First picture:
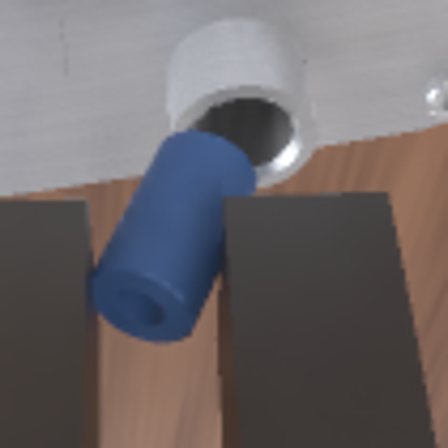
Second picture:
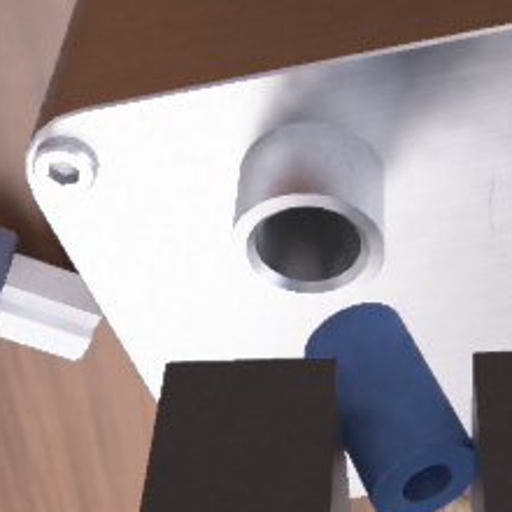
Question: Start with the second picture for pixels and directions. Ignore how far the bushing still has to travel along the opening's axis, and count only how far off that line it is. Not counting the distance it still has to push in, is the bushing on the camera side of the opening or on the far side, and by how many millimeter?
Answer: On the far side, 4 mm.
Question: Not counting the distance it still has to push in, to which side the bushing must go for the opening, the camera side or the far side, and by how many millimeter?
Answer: To the camera side, 4 mm.
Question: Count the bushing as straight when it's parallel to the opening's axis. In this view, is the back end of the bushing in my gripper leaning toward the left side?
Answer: No
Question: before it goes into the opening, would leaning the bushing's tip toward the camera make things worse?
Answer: no
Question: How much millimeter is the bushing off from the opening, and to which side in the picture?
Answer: 5 mm to the right
